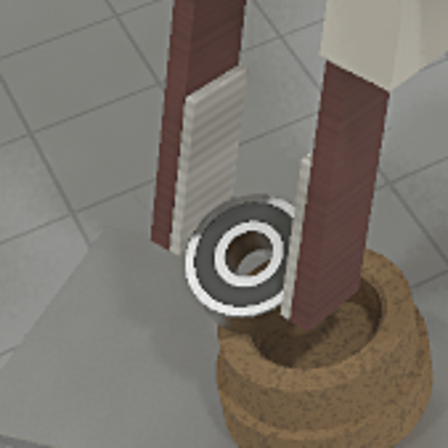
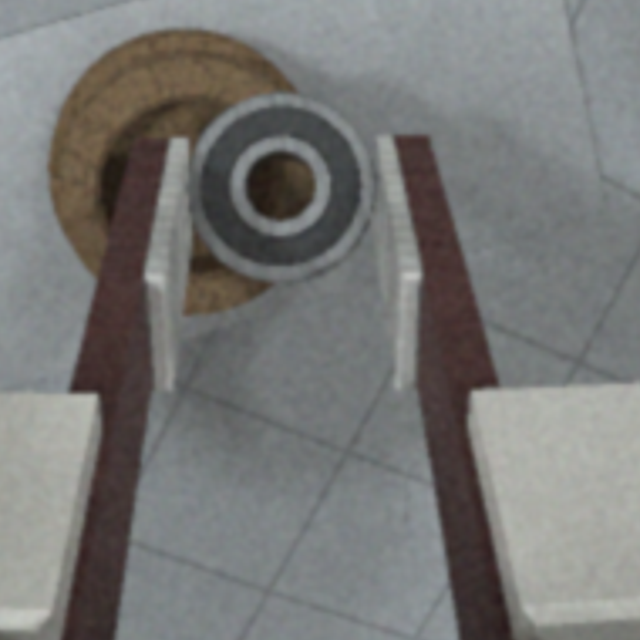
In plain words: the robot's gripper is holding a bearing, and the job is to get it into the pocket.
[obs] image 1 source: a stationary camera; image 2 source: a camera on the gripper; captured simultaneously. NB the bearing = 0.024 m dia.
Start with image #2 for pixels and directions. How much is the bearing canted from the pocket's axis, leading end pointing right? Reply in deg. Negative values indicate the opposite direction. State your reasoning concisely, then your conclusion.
Leading end at (285, 194)
10 mm back along its center line: (280, 185)
If it were straight, that would be at (295, 213)
The difference has a component of 14.7 px left
At about 7.88 px/mm, that's 14.7 / 7.88 = 1.9 mm
Its back end leans asin(1.9 / 10) = 11° that way, so its leading end points right
So: 11

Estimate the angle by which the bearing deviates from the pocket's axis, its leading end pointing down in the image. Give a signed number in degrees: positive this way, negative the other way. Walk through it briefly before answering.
Leading end at (285, 194)
10 mm back along its center line: (280, 185)
If it were straight, that would be at (295, 213)
The difference has a component of 26.6 px up in the image
At about 7.7 px/mm, that's 26.6 / 7.7 = 3.5 mm
Its back end leans asin(3.5 / 10) = 20° that way, so its leading end points down in the image
So: 20

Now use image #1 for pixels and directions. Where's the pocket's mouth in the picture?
(315, 314)

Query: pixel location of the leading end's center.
(260, 272)

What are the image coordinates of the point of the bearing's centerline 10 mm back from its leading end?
(248, 253)

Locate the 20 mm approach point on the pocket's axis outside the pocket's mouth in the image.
(302, 238)

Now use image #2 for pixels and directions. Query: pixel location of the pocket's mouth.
(190, 190)

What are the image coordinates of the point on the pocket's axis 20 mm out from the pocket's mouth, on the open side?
(200, 229)

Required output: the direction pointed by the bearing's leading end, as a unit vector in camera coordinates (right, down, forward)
[0.07, 0.17, 0.98]

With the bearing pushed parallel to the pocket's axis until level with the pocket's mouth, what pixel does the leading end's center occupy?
(280, 185)

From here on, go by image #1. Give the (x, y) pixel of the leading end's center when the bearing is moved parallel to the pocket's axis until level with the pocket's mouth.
(264, 290)
